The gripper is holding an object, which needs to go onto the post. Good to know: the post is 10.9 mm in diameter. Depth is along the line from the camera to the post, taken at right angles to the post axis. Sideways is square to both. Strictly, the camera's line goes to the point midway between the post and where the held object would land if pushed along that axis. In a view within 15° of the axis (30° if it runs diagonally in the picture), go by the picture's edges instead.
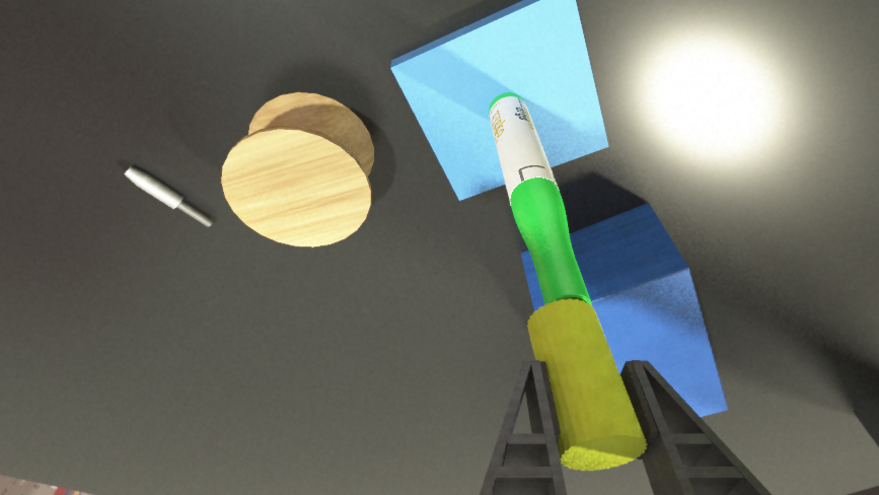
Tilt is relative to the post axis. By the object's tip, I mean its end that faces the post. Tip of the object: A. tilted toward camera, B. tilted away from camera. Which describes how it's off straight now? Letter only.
A

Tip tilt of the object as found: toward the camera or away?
As found, the tip is tilted 2.2° toward the camera.

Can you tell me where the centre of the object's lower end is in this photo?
(561, 320)

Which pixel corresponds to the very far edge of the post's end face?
(573, 322)

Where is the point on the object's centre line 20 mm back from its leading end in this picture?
(586, 400)

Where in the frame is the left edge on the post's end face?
(547, 314)

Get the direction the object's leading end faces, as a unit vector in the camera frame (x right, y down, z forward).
[-0.06, -0.67, 0.74]

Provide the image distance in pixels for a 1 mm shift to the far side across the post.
2.5

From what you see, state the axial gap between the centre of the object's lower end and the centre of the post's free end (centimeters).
0.31 cm

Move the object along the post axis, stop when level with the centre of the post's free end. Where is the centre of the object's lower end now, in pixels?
(558, 310)

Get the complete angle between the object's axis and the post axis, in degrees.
2.5°
